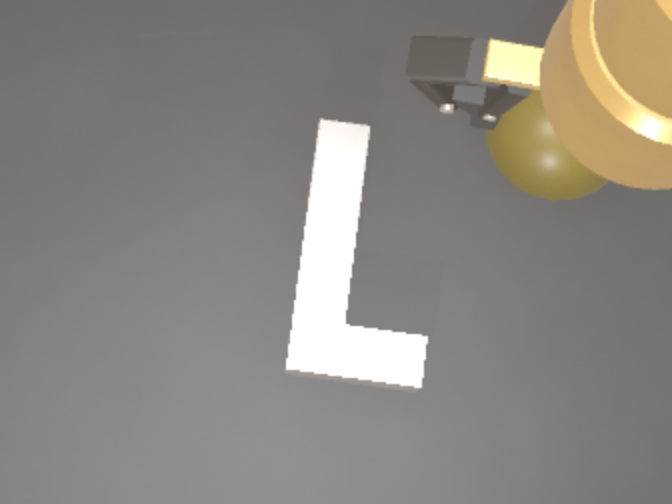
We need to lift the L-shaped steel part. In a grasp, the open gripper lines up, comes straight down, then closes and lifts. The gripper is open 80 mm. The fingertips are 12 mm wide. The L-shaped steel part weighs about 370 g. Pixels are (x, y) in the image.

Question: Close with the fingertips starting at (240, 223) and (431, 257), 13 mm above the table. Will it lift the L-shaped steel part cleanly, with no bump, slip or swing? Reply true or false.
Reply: true
